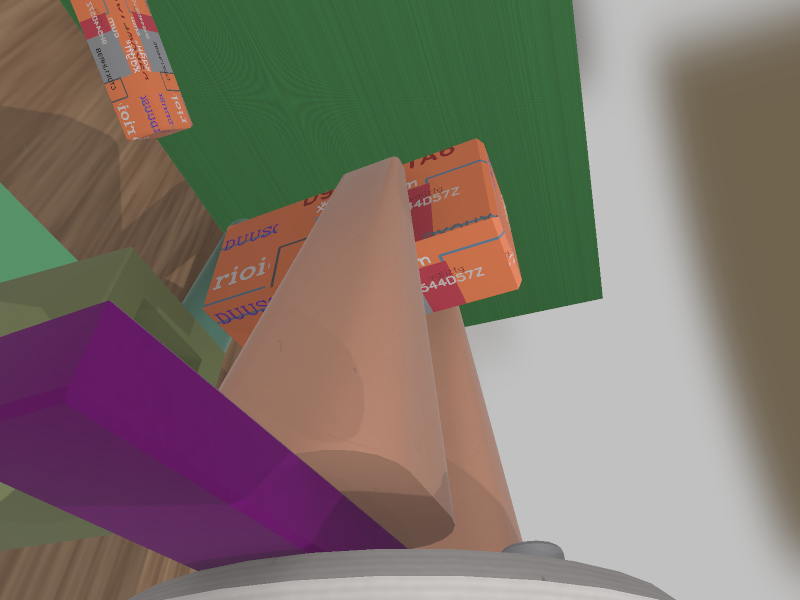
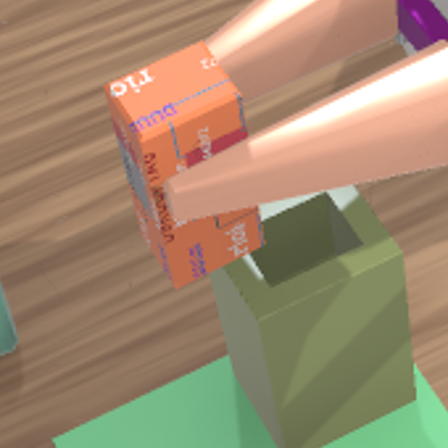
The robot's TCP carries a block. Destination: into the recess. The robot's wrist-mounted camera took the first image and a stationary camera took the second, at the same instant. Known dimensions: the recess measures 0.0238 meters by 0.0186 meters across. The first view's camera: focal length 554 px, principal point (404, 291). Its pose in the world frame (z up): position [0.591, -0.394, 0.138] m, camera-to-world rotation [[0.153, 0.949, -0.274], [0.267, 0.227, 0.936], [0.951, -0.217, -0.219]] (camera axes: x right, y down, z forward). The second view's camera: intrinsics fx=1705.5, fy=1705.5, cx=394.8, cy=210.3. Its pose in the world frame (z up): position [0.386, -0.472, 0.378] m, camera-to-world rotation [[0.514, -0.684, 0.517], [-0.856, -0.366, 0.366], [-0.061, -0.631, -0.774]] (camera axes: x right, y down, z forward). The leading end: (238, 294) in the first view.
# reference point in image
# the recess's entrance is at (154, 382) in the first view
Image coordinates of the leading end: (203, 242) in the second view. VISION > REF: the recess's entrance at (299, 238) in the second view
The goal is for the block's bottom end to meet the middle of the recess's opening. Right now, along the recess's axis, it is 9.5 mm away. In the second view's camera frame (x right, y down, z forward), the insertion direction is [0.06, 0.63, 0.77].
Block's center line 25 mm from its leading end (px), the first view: (350, 258)
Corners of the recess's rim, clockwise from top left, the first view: (143, 297), (202, 359), (165, 471), (89, 413)
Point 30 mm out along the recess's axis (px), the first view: (313, 348)
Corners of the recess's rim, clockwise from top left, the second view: (235, 232), (326, 191), (363, 244), (270, 288)
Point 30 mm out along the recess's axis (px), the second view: (284, 152)
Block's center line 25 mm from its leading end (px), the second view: (189, 176)
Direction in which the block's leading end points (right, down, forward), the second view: [0.03, 0.58, 0.82]
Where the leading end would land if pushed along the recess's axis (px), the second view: (209, 268)
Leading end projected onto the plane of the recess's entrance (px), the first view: (196, 304)
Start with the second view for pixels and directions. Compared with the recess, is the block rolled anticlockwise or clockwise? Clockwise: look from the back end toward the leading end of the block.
Anticlockwise
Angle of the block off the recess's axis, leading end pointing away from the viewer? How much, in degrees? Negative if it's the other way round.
4
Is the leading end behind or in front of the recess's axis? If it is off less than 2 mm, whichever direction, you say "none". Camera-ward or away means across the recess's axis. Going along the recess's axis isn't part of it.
In front
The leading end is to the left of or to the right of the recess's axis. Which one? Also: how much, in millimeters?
Left, 21 mm
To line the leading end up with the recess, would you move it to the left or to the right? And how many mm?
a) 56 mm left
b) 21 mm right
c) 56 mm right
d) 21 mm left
b
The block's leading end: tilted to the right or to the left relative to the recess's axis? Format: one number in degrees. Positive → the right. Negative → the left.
-1
